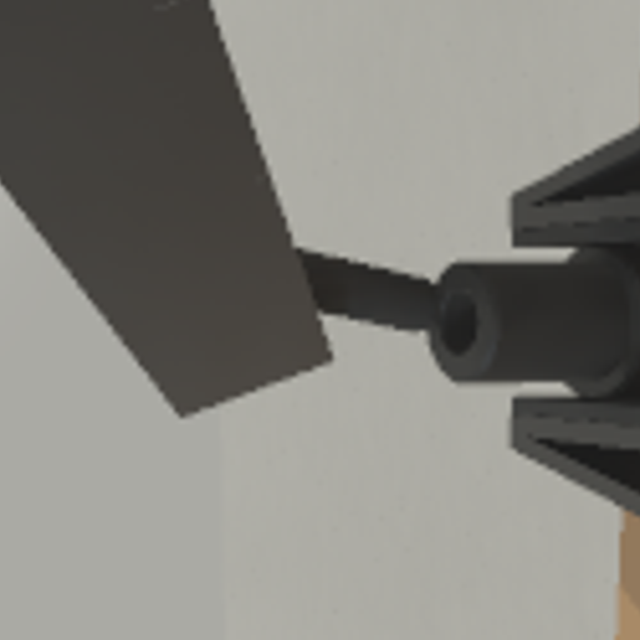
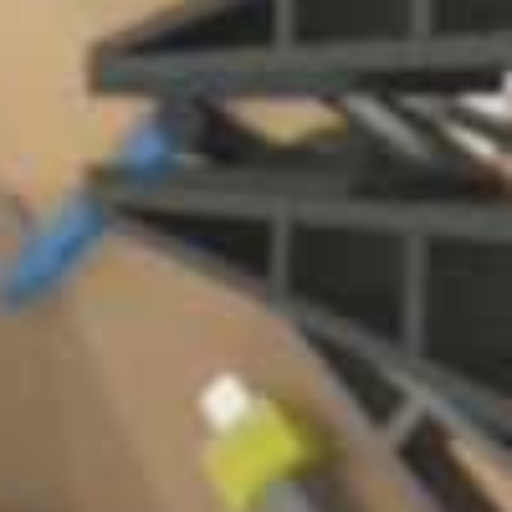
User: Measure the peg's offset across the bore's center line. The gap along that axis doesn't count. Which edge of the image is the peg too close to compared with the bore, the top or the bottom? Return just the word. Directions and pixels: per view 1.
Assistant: top

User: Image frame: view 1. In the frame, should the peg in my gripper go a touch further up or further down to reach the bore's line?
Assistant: down

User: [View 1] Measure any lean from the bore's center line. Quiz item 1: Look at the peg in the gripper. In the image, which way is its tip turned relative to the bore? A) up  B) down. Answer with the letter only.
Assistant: B

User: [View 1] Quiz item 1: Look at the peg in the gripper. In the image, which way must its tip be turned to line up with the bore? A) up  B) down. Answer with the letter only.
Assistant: A

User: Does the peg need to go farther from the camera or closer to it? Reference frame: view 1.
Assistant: Closer to the camera, by 3.6 mm.
